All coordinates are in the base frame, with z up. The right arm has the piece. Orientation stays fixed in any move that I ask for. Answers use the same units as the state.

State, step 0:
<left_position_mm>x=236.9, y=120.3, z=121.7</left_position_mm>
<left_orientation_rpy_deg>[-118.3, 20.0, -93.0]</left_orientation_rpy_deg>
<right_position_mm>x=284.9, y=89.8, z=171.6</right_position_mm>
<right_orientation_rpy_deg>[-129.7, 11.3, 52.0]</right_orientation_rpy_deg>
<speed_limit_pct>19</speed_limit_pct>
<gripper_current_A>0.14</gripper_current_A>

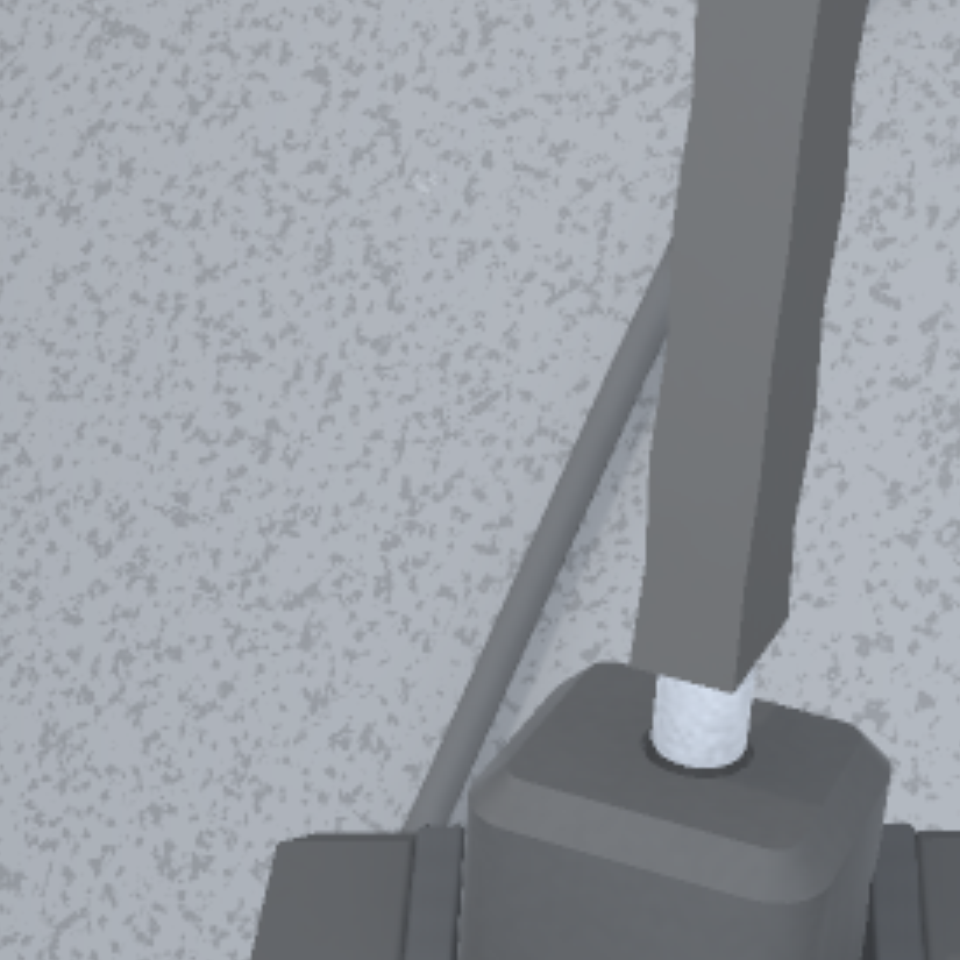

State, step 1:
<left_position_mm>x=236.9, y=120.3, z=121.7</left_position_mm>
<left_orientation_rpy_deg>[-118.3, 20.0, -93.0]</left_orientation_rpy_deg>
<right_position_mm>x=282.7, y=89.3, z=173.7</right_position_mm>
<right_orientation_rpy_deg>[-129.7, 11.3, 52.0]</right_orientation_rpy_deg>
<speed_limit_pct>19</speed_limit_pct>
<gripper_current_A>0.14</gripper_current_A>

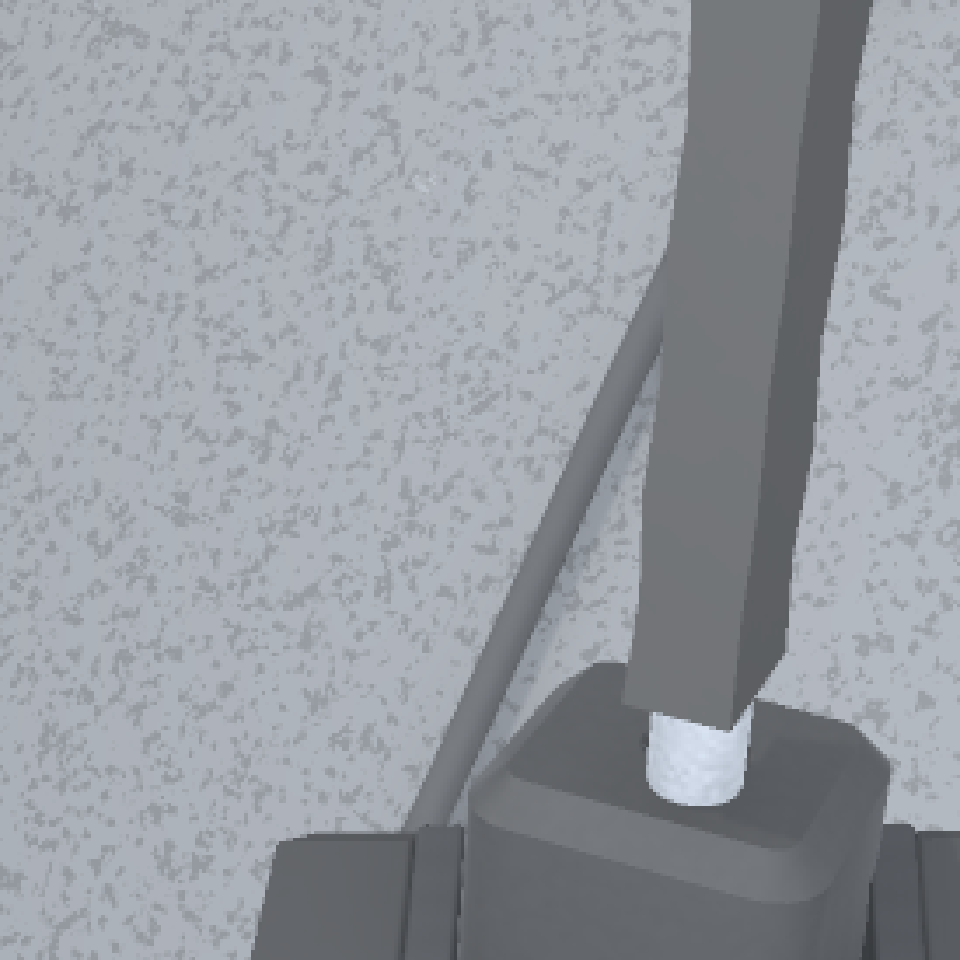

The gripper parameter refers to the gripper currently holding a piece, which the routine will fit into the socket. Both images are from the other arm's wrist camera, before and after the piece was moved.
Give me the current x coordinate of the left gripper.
236.9 mm
